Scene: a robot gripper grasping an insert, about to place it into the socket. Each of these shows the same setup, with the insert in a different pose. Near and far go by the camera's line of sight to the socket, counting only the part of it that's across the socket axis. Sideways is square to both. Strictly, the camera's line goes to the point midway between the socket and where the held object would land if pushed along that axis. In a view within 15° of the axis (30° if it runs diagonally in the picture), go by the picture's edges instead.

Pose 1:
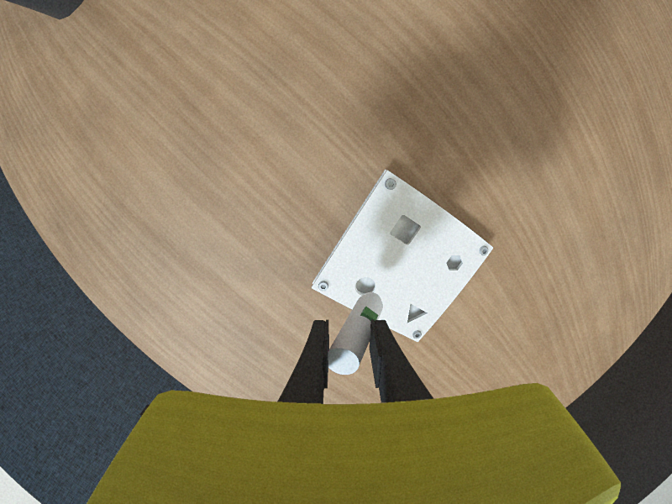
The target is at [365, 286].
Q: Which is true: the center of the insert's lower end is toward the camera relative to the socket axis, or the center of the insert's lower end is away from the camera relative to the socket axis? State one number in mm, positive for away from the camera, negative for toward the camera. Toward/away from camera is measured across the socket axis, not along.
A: -1.6
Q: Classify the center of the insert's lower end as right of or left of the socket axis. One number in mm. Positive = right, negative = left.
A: 2.3
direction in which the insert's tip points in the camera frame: [0.34, -0.38, 0.86]

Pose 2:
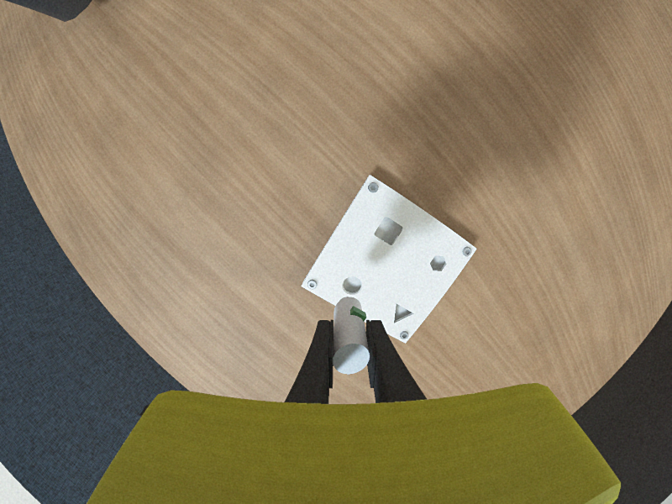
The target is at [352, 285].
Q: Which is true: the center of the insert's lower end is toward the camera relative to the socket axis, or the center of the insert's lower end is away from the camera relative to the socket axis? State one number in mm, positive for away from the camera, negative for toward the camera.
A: 0.3
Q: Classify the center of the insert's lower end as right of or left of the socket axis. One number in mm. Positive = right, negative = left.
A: -2.9
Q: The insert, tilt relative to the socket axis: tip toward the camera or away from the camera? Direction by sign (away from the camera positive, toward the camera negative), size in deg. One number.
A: 0
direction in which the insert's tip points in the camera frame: [0.00, -0.28, 0.96]

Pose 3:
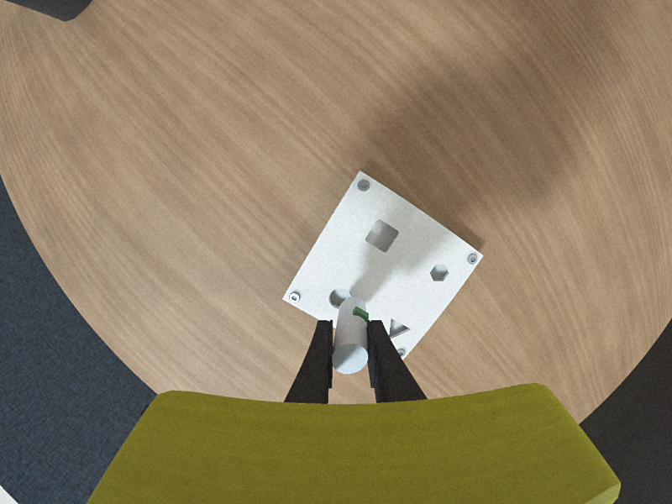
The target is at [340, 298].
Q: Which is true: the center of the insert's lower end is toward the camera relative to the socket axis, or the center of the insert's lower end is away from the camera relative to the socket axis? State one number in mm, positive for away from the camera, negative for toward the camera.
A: 2.7
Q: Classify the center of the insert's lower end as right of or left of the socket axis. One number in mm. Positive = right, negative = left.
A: 6.9
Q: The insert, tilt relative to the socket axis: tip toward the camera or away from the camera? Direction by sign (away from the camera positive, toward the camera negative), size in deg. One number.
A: 0
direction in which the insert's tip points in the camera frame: [0.07, -0.28, 0.96]

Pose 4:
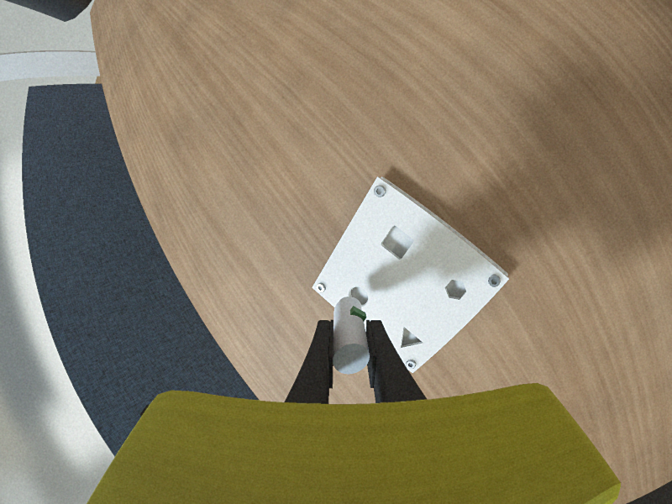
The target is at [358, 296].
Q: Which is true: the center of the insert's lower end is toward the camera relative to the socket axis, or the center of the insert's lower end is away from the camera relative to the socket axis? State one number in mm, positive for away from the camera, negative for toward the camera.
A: -0.4
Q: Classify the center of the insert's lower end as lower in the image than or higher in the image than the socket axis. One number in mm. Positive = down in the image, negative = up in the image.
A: -0.4
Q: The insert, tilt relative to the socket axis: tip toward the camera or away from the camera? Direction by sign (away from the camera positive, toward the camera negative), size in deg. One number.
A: 21
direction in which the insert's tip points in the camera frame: [0.00, -0.28, 0.96]

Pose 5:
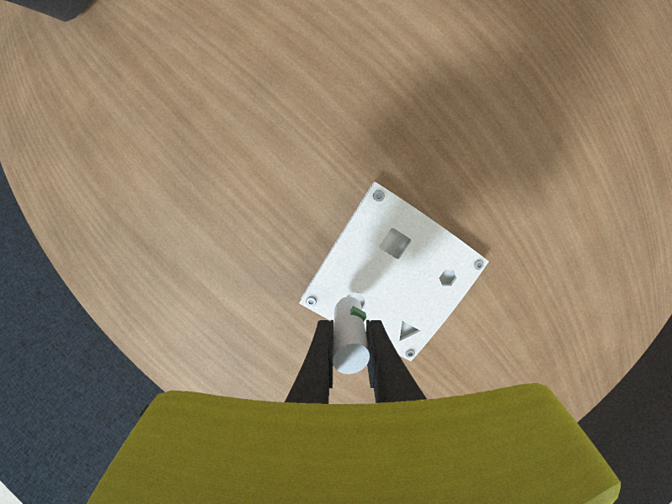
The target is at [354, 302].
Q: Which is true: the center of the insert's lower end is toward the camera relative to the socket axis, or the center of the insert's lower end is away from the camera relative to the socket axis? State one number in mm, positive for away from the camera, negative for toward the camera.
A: -3.5
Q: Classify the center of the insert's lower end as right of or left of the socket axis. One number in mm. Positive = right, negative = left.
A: -4.4
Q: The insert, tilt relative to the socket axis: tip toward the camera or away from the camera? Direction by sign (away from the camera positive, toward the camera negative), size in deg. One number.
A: 0
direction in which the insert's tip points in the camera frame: [0.00, -0.28, 0.96]

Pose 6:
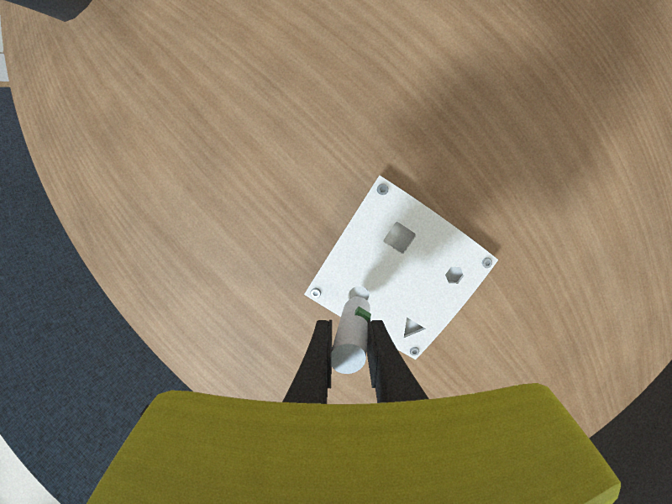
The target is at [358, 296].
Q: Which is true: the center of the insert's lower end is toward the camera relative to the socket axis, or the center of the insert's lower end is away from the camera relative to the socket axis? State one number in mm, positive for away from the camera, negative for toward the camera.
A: 0.2
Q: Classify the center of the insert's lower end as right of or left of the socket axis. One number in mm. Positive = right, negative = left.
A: 0.1
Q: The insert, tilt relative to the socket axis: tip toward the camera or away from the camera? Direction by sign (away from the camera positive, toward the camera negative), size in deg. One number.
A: 0
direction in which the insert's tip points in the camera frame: [0.14, -0.28, 0.95]

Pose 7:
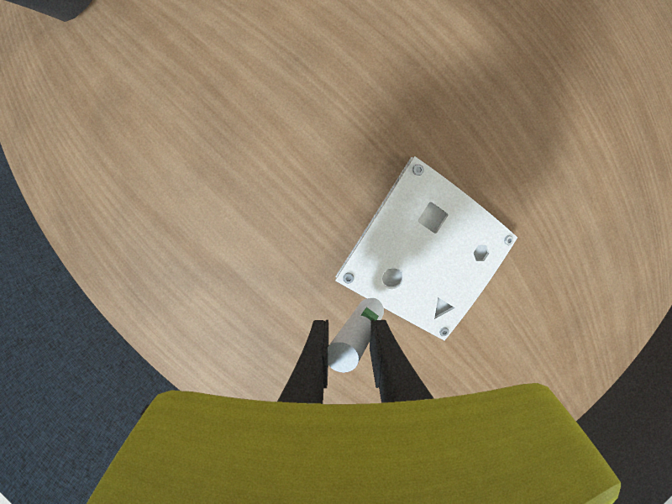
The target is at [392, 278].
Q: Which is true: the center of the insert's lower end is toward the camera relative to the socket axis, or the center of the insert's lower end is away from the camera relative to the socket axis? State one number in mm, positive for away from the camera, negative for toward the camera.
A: 6.3
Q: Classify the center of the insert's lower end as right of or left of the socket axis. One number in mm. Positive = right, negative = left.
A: -16.0
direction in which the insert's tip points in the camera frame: [0.36, -0.27, 0.89]

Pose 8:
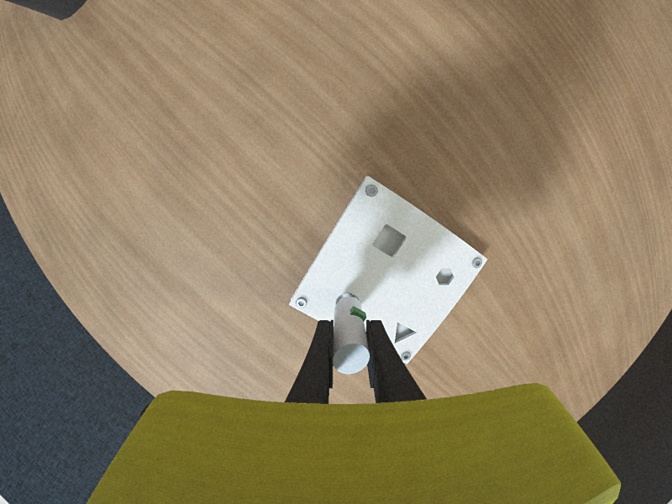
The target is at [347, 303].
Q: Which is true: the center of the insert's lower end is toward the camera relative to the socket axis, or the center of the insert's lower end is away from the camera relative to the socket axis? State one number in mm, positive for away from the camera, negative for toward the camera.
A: 0.0
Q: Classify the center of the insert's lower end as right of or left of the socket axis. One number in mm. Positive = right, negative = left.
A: 0.0
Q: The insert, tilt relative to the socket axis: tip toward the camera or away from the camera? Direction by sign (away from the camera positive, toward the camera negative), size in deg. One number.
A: 0
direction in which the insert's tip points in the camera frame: [0.00, -0.28, 0.96]
